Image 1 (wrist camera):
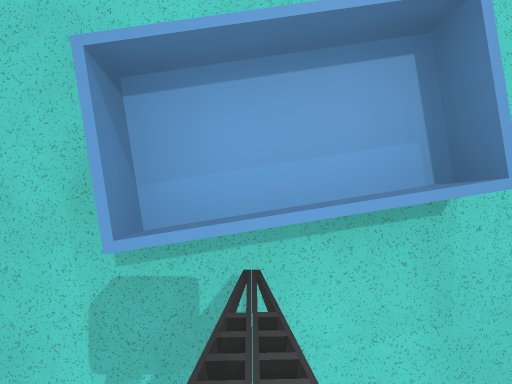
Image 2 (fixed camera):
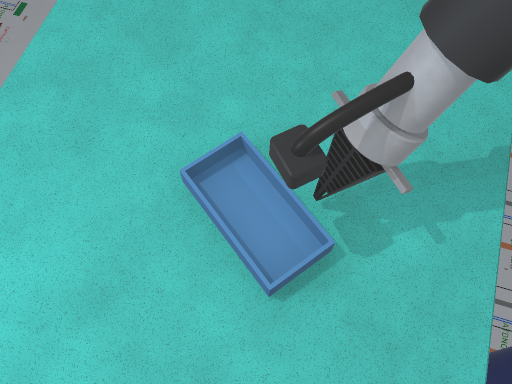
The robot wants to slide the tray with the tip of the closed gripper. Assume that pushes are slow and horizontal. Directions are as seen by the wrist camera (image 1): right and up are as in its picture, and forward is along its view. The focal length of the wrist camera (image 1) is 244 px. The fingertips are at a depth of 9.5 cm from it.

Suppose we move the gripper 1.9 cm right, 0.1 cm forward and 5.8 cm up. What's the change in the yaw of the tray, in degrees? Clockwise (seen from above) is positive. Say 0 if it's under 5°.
0

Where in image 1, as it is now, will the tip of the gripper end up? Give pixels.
(299, 126)
